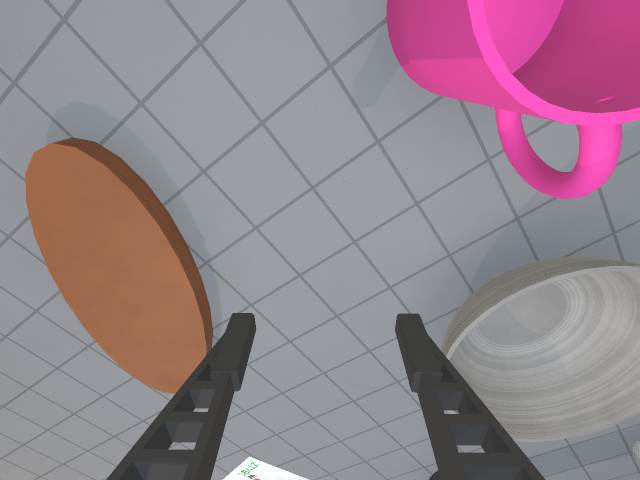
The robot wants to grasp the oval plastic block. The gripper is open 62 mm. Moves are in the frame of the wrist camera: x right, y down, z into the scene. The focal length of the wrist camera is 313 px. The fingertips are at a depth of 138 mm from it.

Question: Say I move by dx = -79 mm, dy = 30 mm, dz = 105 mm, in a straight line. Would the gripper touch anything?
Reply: Yes

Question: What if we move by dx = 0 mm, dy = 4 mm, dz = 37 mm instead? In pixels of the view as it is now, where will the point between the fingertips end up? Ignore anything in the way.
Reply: (323, 312)
